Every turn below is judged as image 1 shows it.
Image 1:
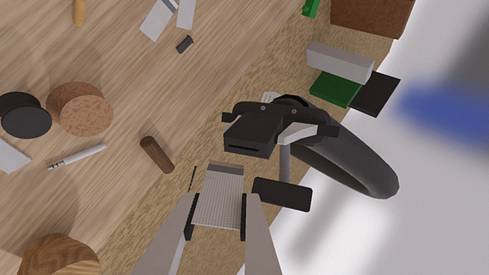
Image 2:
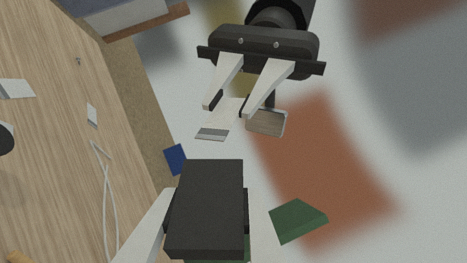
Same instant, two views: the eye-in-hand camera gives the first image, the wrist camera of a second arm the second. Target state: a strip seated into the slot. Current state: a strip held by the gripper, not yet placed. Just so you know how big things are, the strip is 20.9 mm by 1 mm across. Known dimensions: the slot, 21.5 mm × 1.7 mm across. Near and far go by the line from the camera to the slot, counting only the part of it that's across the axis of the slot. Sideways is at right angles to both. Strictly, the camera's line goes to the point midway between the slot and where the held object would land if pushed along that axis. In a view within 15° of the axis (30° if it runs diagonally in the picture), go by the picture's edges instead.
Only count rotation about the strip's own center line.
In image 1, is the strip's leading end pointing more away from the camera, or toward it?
away
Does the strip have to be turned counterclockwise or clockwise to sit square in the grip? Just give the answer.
counterclockwise
